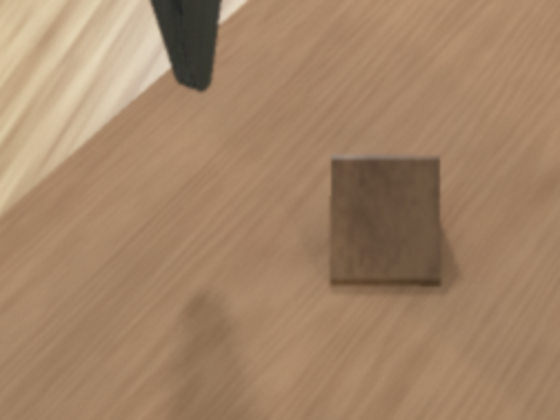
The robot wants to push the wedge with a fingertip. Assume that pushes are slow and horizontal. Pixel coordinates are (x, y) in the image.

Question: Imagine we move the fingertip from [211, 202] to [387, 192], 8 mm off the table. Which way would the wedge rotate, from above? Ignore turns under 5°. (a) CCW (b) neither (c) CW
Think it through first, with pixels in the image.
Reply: In the image, it goes mostly right.
The center of mass is at [384, 218].
The push's line passes above the center of mass.
Pushing right, above the center of mass, turns it clockwise.
Answer: c
